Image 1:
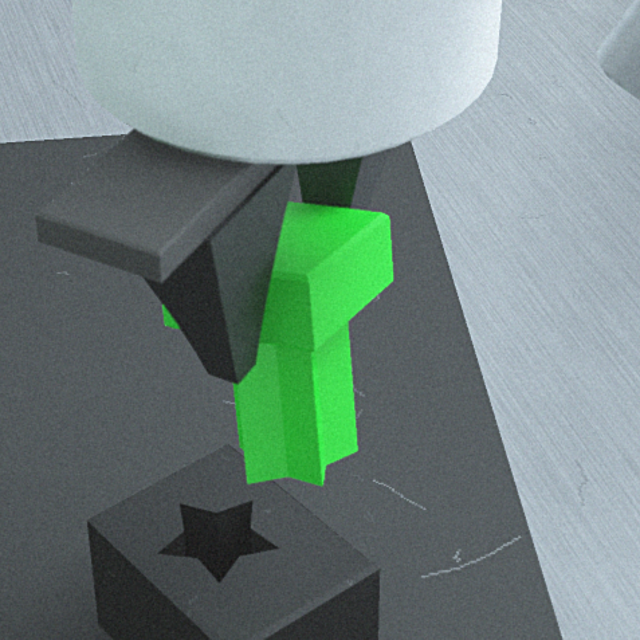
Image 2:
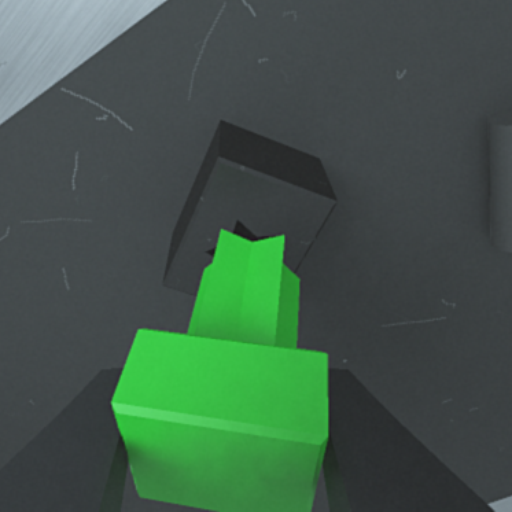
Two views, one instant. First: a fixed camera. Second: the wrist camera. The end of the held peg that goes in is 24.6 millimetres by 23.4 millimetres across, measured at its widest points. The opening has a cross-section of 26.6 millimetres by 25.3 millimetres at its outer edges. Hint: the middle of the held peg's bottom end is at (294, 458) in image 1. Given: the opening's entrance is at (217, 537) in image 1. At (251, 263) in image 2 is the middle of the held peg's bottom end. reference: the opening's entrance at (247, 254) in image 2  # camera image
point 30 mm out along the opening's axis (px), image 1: (212, 432)
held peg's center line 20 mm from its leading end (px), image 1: (286, 371)
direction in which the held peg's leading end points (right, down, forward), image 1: [0.11, 0.91, 0.40]
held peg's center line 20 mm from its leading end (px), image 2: (241, 328)
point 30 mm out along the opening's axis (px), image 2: (250, 319)
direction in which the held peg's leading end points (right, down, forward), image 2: [0.16, -0.58, 0.80]
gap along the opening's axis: 31 mm
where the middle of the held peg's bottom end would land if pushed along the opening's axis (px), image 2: (247, 203)
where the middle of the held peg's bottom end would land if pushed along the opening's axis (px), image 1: (296, 566)
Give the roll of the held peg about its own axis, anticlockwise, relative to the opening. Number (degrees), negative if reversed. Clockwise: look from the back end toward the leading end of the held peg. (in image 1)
22
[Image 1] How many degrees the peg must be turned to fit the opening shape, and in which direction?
22° clockwise
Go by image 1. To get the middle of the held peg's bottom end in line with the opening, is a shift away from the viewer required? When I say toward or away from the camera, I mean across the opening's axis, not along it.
yes
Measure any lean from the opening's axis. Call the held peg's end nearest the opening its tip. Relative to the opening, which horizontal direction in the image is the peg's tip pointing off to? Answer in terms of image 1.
Right
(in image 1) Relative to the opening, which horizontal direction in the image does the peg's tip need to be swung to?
Left
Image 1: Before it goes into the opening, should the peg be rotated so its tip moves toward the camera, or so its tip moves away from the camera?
It should be rotated so its tip moves away from the camera.
